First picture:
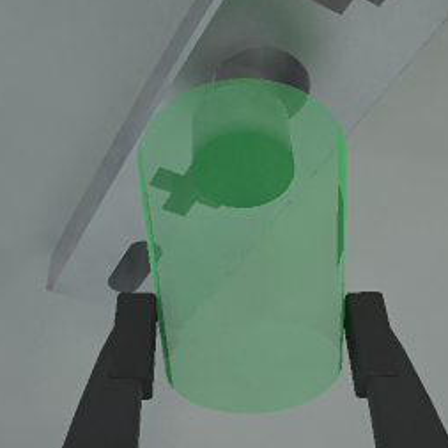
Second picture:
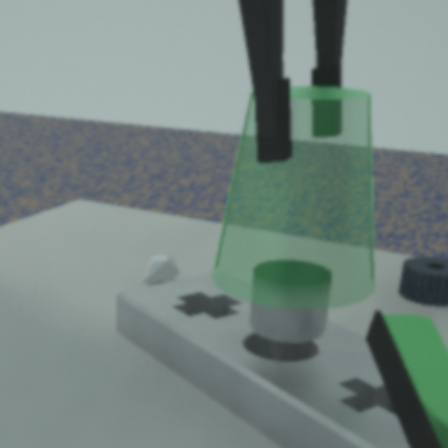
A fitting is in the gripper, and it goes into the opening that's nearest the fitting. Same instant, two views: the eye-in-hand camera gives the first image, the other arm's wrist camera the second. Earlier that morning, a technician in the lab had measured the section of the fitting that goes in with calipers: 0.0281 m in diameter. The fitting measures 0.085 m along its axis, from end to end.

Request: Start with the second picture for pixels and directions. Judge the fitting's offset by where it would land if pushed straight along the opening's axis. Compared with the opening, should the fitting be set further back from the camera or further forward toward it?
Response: Further back
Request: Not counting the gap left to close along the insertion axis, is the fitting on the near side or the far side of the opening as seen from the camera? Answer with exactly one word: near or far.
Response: near
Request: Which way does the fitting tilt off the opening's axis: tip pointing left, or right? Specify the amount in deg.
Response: Right, 0.2°
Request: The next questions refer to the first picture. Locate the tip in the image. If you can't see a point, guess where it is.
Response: x=240, y=120
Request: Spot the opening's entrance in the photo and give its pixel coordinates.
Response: x=261, y=88
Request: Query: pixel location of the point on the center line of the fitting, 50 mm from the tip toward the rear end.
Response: x=247, y=249
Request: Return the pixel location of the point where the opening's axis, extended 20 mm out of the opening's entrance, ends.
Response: x=265, y=130
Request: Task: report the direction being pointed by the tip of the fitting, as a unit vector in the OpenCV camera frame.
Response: [0.00, -0.77, 0.64]
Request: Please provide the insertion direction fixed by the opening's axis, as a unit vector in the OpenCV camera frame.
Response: [0.00, -0.77, 0.64]
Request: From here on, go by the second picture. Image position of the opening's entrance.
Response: x=281, y=344
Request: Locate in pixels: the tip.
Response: x=286, y=327
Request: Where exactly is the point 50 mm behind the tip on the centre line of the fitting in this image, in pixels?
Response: x=299, y=197
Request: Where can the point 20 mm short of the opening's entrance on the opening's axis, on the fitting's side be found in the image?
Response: x=285, y=297
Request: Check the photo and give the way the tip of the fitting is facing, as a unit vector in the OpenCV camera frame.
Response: [0.01, 0.91, 0.41]
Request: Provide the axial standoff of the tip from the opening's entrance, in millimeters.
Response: 10.7 mm
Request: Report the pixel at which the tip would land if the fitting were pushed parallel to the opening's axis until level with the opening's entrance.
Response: x=284, y=353
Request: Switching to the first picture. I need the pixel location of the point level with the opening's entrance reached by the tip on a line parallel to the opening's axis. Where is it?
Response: x=238, y=98
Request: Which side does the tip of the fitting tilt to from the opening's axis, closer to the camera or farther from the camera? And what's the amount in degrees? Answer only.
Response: Farther, 0.2°
